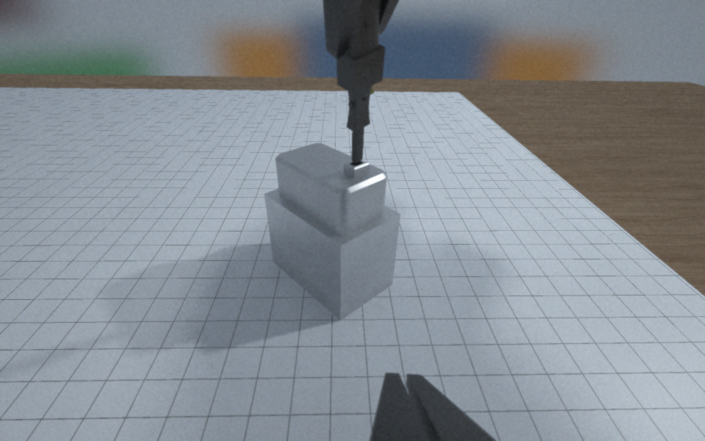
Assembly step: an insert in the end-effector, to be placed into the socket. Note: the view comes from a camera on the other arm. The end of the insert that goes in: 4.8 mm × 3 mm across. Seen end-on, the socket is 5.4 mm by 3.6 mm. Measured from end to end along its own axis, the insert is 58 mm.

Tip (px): (357, 159)
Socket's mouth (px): (356, 163)
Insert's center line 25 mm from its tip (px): (359, 101)
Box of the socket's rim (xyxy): [350, 160, 362, 165]
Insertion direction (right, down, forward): [-0.02, 0.83, 0.55]
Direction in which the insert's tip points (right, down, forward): [-0.01, 0.62, 0.79]
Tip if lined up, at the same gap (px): (356, 159)
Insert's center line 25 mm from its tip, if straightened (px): (359, 92)
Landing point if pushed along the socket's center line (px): (356, 163)
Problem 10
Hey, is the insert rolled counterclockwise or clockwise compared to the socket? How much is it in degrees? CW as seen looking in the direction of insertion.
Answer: Unclear from this view: probably between 7.0° clockwise and 31.0° counterclockwise. A closer look or another angle would help.
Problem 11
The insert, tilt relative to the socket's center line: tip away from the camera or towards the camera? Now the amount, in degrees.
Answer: 18.1° away
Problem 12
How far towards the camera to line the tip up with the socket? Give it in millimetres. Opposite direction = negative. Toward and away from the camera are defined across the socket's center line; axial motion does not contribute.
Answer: -0.2
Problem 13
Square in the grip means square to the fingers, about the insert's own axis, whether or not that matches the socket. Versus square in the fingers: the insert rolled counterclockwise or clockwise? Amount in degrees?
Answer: Hard to tell from this view: somewhere between 33.0° clockwise and 5.0° counterclockwise. A closer look or another angle would help.
